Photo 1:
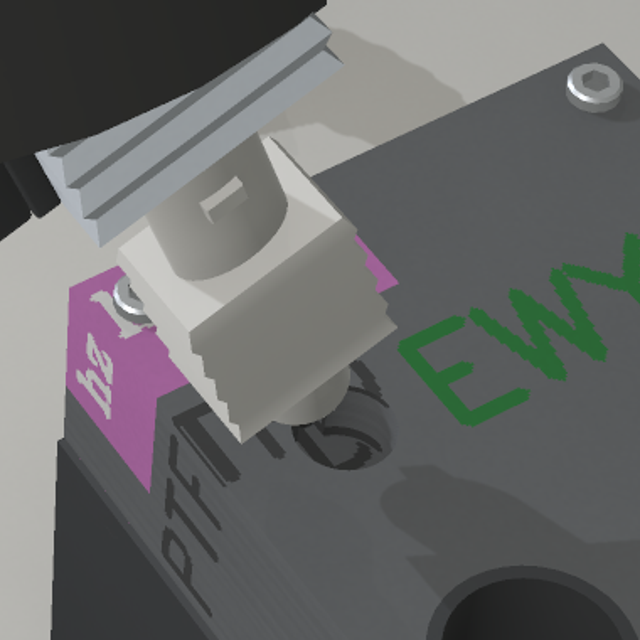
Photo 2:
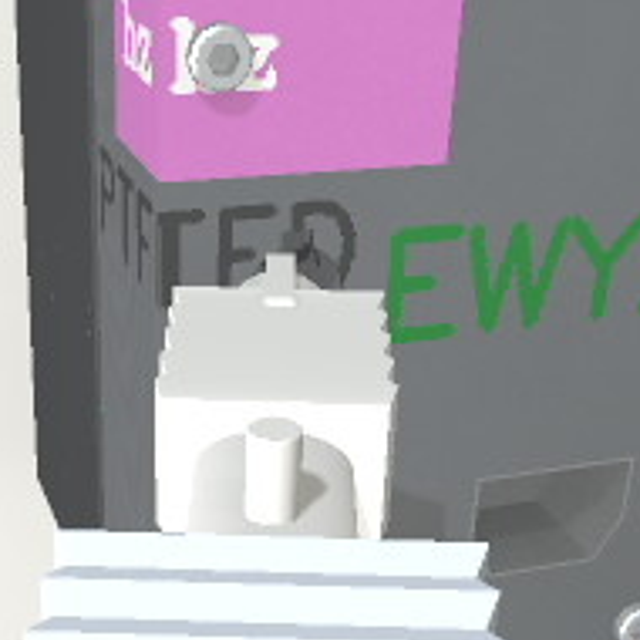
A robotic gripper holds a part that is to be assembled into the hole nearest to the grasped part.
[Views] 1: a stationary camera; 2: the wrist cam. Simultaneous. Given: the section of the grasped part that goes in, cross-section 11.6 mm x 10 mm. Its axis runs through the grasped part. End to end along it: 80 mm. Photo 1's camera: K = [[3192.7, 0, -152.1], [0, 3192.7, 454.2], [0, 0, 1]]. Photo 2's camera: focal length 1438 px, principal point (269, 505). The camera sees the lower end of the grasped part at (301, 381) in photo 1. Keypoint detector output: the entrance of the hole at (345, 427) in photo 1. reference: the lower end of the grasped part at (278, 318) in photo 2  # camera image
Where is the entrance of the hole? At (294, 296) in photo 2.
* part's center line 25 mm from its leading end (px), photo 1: (242, 261)
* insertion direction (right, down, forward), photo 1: [0.03, 0.60, 0.80]
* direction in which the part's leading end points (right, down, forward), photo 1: [0.33, 0.42, 0.84]
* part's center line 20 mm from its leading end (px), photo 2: (275, 410)
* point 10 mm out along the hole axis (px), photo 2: (330, 334)
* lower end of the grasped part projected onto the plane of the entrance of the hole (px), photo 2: (248, 285)
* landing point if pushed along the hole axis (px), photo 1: (293, 436)
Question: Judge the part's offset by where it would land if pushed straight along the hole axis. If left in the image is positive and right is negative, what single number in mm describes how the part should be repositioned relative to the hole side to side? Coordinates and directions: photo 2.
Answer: -5.0 mm
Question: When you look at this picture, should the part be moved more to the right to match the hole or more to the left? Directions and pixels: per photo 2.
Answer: right
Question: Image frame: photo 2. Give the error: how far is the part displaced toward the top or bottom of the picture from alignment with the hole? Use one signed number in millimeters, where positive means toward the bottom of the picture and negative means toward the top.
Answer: -1.9 mm
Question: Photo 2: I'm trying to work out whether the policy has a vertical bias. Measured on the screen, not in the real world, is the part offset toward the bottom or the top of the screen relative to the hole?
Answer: Top
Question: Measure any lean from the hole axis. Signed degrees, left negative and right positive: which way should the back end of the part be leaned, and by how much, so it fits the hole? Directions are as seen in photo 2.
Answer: +20°
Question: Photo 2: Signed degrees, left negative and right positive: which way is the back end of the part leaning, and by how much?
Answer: -20°
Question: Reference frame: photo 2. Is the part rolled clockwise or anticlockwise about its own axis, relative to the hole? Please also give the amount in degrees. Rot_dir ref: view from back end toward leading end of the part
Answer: anticlockwise, 1°
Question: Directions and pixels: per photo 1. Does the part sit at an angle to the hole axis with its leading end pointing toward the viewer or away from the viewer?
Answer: away
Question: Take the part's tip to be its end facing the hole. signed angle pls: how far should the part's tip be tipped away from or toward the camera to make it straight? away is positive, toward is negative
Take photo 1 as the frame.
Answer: -14°
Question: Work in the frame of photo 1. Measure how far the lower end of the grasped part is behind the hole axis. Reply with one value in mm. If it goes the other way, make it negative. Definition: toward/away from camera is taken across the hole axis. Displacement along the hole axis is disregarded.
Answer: -2.0
